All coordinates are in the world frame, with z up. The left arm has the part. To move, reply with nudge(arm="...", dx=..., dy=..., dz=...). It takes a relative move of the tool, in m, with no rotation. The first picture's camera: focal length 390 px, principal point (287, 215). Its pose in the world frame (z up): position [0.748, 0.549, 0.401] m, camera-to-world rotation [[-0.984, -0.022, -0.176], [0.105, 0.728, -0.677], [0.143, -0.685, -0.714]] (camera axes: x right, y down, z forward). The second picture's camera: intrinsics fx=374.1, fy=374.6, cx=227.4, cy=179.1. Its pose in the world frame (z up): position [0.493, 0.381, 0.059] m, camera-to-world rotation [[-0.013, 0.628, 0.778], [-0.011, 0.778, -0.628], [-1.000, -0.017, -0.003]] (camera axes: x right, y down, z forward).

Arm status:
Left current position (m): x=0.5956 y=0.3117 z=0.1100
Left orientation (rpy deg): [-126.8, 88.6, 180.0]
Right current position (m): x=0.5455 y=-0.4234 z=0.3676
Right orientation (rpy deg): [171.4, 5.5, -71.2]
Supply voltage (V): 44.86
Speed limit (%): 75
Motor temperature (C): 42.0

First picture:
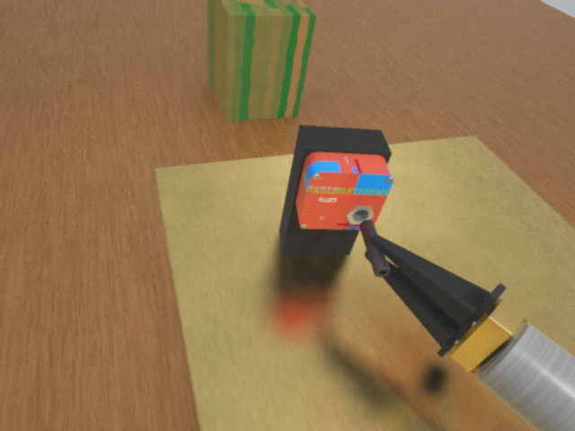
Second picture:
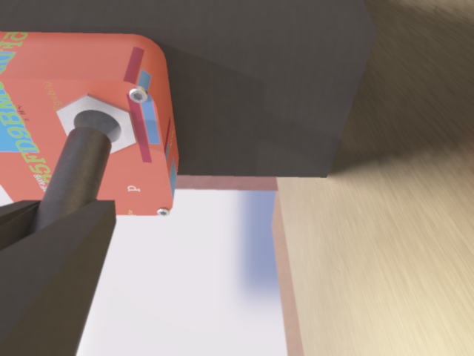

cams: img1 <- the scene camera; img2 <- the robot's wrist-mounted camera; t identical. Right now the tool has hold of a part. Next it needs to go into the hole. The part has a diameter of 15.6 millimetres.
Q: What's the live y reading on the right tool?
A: -0.4234 m
